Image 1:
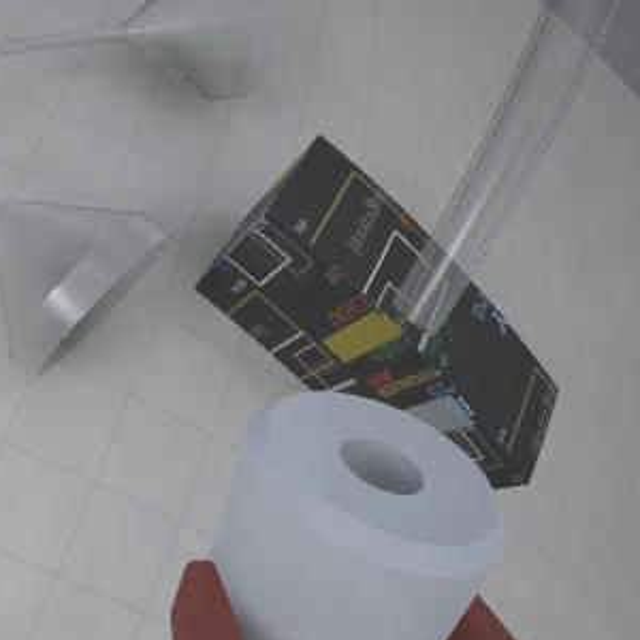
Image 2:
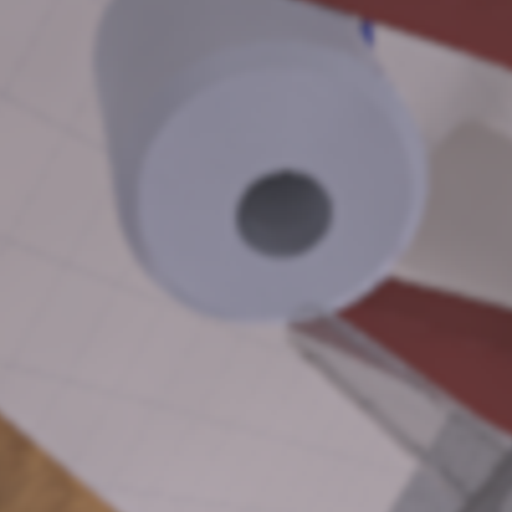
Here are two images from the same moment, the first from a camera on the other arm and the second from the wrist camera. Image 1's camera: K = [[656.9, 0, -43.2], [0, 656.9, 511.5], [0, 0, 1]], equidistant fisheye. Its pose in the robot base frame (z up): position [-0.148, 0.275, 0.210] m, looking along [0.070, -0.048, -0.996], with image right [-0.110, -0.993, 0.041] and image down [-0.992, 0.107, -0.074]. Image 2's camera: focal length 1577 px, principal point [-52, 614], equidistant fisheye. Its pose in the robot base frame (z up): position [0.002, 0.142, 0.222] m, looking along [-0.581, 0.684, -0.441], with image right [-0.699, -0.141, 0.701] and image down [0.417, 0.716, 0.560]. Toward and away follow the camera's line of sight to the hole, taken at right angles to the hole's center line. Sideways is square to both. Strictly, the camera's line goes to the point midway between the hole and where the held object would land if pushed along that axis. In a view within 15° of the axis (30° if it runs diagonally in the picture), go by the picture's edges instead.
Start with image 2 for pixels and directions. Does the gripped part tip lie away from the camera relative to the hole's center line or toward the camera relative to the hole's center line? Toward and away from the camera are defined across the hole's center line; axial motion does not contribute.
away

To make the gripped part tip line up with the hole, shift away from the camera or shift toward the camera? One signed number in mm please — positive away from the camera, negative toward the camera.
-4

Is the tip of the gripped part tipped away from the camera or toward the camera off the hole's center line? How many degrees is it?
9° away

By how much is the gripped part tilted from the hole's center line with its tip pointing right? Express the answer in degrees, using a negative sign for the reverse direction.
-14

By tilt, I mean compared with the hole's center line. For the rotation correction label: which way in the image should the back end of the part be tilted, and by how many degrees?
Left, 14°
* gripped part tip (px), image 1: [413, 318]
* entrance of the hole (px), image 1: [382, 465]
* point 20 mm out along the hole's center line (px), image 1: [438, 307]
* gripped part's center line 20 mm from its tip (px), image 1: [508, 155]
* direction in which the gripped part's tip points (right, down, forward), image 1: [-0.28, 0.68, 0.68]
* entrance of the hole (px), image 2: [284, 215]
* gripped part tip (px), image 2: [309, 329]
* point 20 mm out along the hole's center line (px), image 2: [315, 300]
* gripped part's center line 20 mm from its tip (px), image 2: [383, 388]
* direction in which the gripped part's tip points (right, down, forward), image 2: [-0.14, -0.44, 0.89]
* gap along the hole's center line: 19 mm
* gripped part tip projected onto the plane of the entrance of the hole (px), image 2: [281, 247]
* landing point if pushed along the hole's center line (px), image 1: [360, 470]

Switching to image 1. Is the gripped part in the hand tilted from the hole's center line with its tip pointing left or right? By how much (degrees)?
16° left
